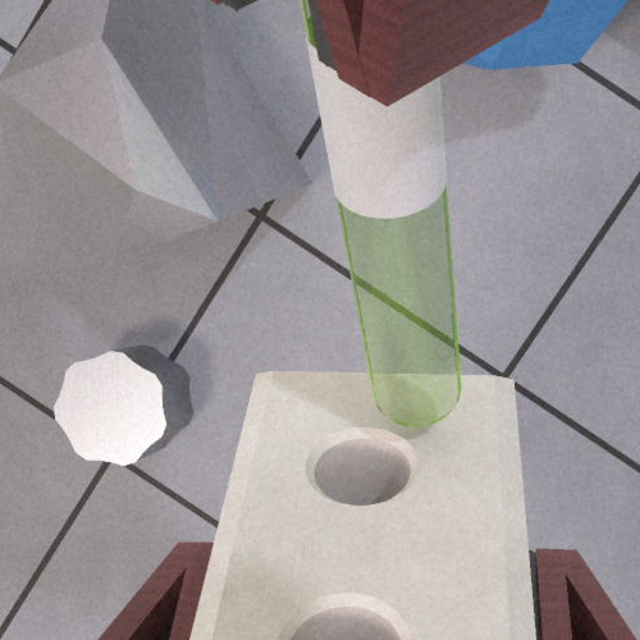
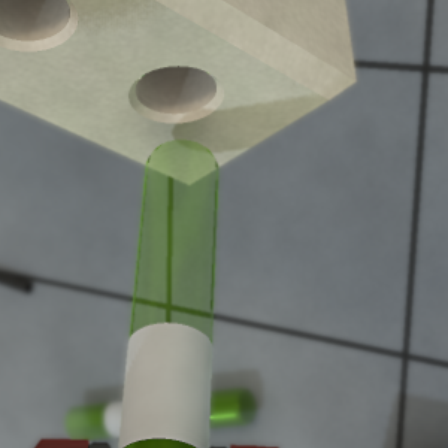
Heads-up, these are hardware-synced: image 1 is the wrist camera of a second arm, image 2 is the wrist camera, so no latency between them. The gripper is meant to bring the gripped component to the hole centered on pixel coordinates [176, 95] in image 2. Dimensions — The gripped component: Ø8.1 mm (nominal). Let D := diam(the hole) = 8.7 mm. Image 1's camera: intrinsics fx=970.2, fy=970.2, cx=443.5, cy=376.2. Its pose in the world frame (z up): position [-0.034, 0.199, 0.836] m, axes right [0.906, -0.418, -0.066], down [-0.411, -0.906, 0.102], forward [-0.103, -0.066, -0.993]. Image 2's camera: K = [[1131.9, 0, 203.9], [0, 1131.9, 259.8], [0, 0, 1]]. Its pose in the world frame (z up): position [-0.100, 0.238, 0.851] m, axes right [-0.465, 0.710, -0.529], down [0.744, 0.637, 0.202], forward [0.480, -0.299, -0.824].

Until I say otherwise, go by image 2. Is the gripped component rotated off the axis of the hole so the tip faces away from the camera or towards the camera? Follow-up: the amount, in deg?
Away, 11 degrees

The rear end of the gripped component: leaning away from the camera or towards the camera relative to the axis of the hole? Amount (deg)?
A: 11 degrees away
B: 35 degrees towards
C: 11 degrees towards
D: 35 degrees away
C

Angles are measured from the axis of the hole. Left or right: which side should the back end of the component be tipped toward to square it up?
Right

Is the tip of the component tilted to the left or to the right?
The tip is tilted to the right.

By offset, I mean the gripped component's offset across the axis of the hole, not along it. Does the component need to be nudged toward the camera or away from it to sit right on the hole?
Toward it

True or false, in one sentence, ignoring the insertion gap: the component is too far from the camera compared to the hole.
True, it is too far from the camera.
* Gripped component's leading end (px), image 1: [417, 395]
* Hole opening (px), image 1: [362, 464]
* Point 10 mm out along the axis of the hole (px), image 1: [359, 378]
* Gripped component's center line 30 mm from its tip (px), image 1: [382, 120]
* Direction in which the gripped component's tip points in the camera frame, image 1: [0.06, 0.64, 0.76]
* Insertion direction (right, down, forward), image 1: [-0.02, 0.78, 0.62]
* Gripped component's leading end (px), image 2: [182, 163]
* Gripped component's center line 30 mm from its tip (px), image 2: [167, 393]
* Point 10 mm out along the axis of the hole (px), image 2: [180, 175]
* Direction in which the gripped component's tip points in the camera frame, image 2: [0.04, -0.77, 0.63]
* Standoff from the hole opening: 4 mm
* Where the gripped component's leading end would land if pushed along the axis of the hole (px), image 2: [181, 133]
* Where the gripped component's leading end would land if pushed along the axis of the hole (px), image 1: [417, 428]

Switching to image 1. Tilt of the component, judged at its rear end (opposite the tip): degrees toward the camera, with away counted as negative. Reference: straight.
11°

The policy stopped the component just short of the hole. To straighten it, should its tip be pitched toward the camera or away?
Its tip should be pitched toward the camera.

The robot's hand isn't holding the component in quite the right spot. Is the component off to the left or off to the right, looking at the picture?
It's off to the right.

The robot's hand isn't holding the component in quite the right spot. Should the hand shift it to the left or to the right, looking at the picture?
It should shift it to the left.
